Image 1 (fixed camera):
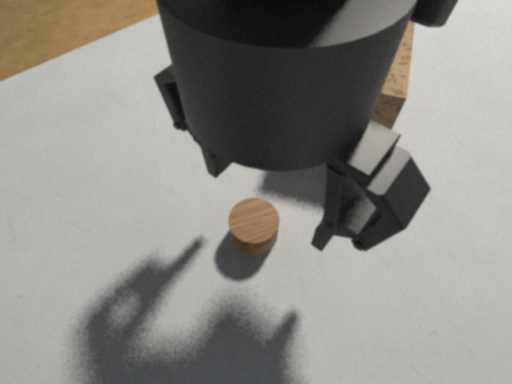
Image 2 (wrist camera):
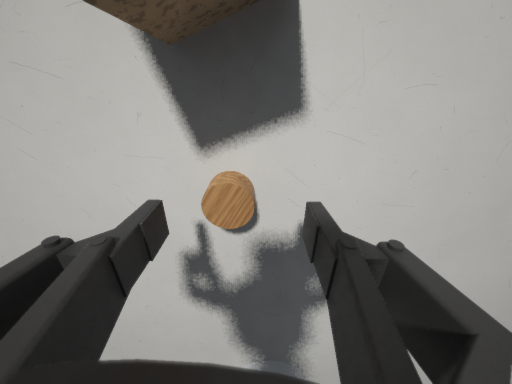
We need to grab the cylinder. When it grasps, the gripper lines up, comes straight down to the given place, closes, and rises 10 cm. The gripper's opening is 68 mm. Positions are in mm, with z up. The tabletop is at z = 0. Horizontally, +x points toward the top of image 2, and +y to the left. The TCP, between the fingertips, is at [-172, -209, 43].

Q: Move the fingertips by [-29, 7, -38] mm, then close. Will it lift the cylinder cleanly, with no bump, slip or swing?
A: No.
